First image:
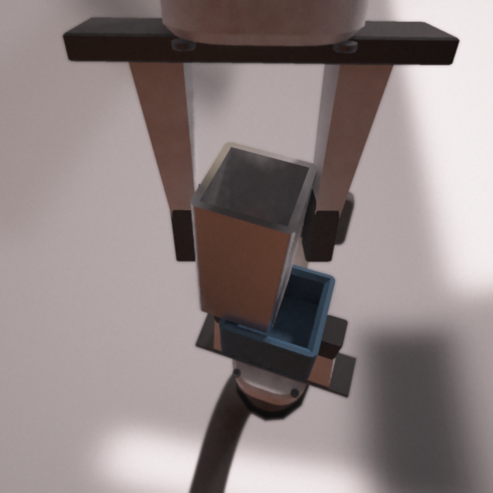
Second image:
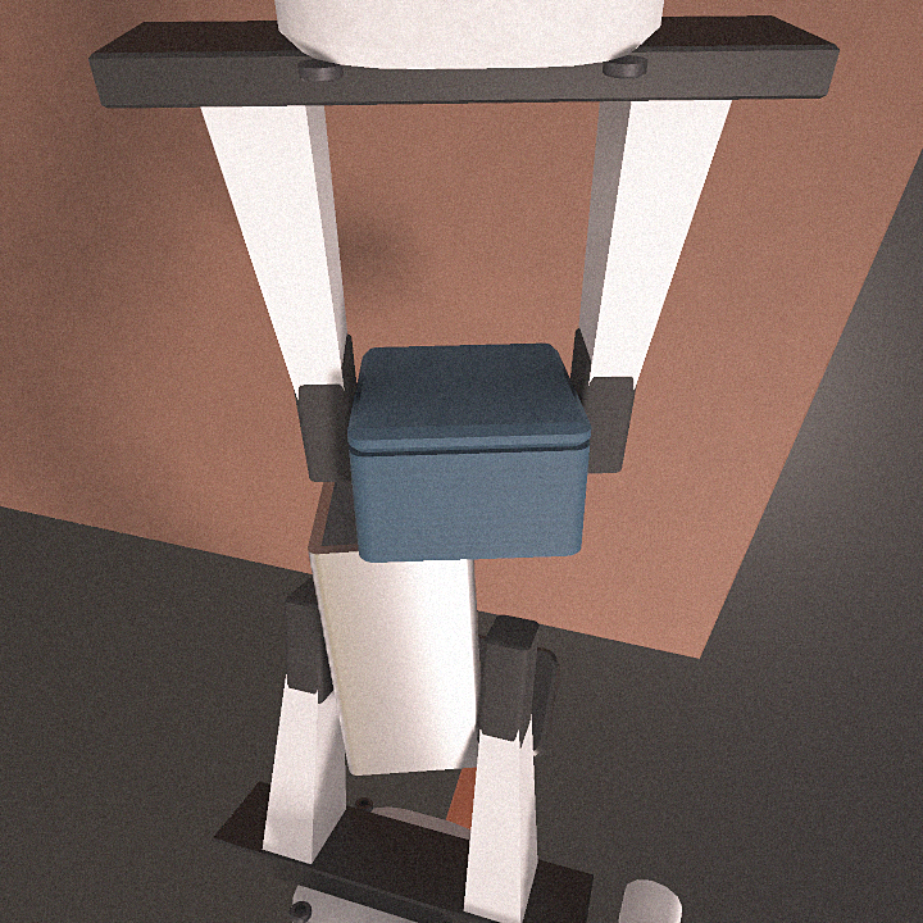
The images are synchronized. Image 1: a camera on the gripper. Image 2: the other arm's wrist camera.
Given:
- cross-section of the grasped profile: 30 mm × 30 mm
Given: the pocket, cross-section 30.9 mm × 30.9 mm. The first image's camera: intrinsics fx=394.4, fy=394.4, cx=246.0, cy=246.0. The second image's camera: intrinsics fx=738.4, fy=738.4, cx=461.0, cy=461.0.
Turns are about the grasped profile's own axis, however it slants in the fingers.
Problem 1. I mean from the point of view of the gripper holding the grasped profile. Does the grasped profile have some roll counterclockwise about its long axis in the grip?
No
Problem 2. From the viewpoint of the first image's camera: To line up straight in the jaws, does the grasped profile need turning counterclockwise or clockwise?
Counterclockwise
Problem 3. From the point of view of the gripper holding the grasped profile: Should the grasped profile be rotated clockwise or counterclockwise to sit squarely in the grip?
Counterclockwise
